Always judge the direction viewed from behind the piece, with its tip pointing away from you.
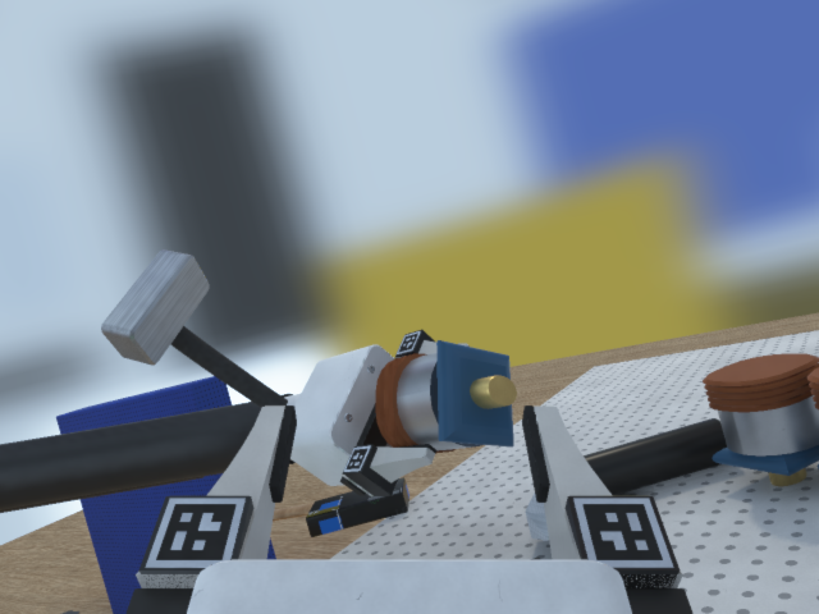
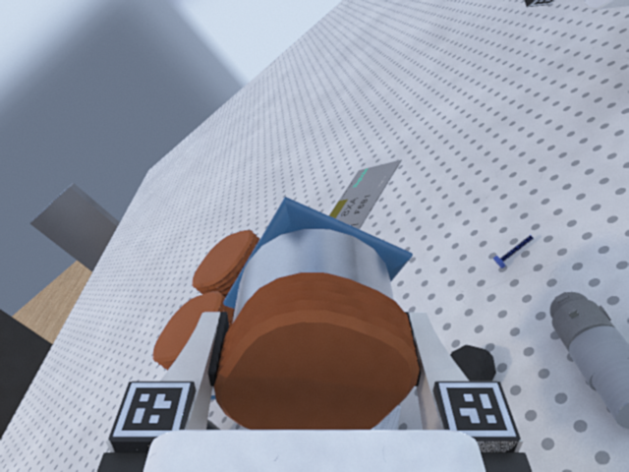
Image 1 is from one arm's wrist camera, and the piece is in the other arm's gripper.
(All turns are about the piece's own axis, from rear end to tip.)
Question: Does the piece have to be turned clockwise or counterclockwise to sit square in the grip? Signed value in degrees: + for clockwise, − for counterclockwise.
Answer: -28
